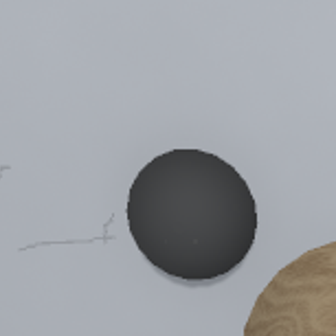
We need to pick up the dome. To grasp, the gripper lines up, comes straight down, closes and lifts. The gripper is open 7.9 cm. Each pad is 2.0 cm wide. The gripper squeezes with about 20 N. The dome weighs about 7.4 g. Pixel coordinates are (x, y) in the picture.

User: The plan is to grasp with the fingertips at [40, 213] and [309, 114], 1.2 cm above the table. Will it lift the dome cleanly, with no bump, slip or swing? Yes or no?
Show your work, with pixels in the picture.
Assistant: Way in: clear.
The fingers overlap it by 0.5 cm from their tips.
They meet a corner or a slope.
That's too steep for friction to hold.
Answer: No
